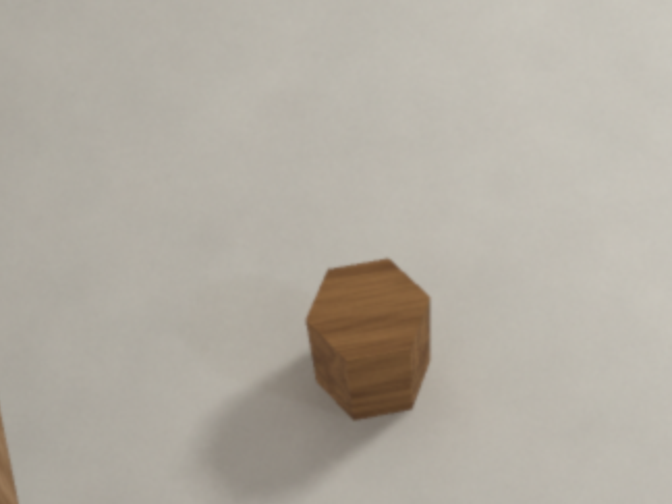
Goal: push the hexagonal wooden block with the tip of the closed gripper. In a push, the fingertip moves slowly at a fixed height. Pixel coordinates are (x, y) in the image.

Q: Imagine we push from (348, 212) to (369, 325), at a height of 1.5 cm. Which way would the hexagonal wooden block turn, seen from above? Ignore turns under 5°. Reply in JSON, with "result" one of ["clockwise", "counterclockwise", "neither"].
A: {"result": "neither"}

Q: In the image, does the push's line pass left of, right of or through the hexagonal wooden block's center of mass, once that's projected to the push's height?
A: Through it

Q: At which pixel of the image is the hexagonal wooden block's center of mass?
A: (371, 340)
